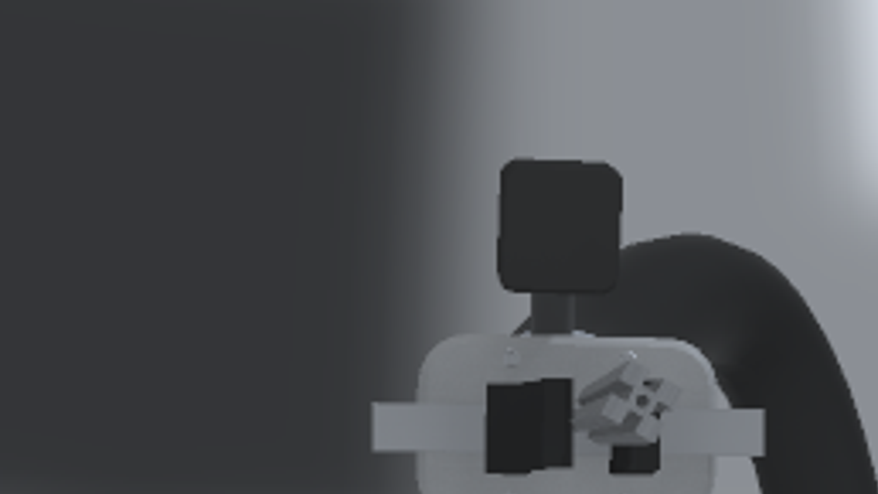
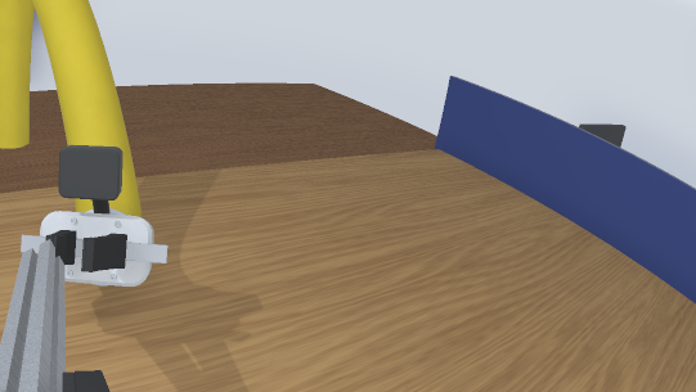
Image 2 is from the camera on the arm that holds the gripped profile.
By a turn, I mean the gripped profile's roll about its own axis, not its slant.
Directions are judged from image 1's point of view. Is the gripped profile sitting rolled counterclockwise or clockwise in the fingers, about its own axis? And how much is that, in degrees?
28° clockwise
